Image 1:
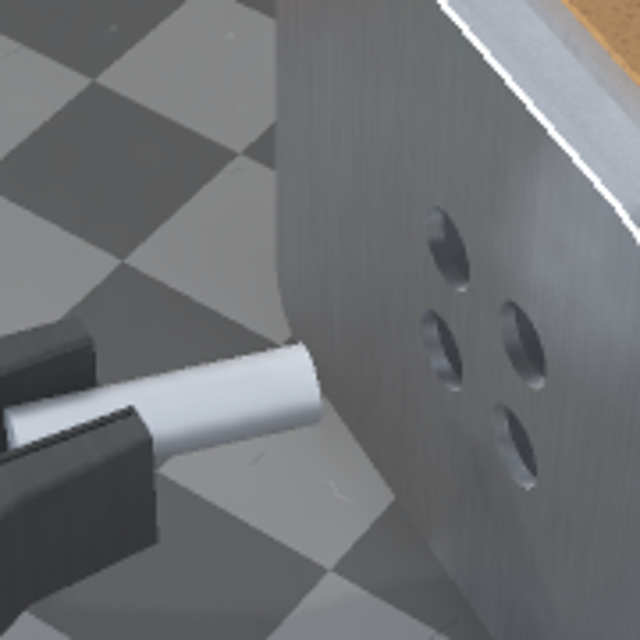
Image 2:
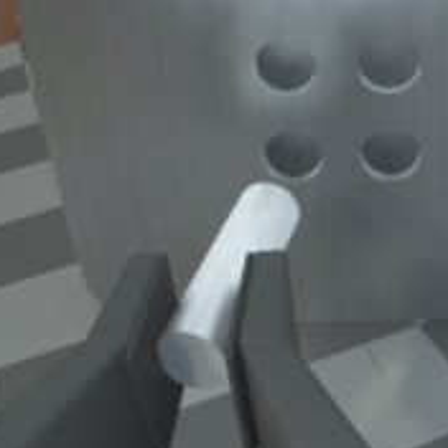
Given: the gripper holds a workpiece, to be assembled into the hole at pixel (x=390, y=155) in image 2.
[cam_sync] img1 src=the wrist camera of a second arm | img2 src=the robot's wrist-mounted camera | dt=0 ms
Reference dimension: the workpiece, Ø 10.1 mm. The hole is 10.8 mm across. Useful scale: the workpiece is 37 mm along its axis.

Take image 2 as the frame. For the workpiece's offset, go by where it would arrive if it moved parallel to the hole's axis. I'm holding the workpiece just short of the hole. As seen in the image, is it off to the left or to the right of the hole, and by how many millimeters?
To the left, 20 mm
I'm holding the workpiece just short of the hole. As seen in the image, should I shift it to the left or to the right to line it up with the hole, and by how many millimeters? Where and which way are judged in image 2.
To the right, 20 mm
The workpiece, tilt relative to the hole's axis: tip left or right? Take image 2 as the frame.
right
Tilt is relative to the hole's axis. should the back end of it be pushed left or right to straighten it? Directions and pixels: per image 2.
right
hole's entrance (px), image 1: (513, 445)
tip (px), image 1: (309, 383)
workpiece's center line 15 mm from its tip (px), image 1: (192, 409)
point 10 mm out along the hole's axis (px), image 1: (440, 474)
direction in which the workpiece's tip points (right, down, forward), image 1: [0.96, -0.19, 0.20]
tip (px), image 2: (269, 209)
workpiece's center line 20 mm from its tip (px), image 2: (231, 282)
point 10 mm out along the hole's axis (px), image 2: (390, 183)
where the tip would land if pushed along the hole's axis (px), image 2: (280, 157)
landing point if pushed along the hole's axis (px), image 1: (433, 337)
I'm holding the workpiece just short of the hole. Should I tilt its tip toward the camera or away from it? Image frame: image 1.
Away from the camera.
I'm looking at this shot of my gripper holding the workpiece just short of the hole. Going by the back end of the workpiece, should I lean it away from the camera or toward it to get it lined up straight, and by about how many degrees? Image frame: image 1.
Toward the camera, 6°
